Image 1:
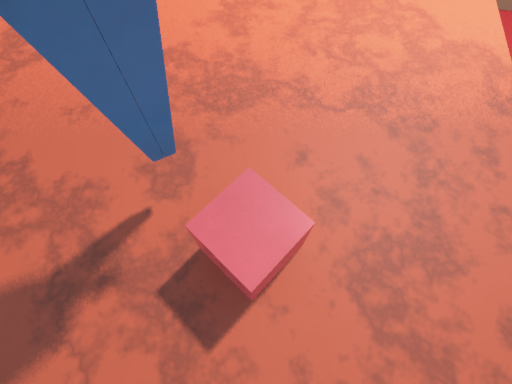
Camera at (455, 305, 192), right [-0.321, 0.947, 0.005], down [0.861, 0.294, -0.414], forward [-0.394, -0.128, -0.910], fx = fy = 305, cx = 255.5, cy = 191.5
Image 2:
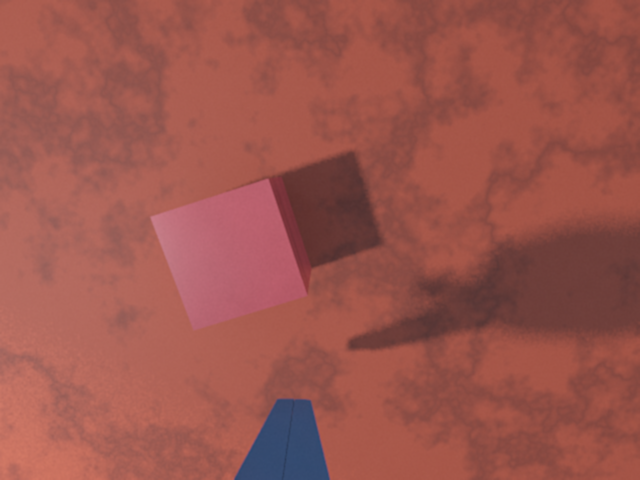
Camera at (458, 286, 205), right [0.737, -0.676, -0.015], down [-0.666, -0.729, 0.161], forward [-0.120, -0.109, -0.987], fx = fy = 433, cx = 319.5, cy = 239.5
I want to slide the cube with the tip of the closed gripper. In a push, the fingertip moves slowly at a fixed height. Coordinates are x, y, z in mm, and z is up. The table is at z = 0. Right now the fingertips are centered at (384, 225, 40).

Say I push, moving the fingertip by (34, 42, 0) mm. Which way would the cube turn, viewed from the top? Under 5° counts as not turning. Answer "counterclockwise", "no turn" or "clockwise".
counterclockwise

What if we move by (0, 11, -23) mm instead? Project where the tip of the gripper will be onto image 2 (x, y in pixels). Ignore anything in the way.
(281, 359)

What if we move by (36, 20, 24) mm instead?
(325, 337)

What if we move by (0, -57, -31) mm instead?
(376, 448)

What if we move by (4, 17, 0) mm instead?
(274, 368)

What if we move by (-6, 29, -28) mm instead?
(247, 336)
